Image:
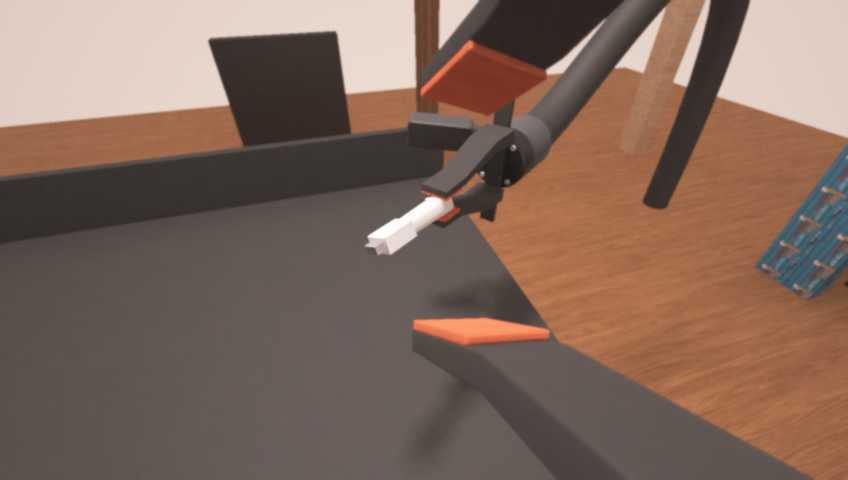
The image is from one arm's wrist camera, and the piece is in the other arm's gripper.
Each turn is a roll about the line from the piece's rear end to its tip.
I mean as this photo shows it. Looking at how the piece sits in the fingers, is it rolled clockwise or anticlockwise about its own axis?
anticlockwise

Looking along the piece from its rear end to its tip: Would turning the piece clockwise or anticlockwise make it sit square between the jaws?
anticlockwise

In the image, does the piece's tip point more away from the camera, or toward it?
toward
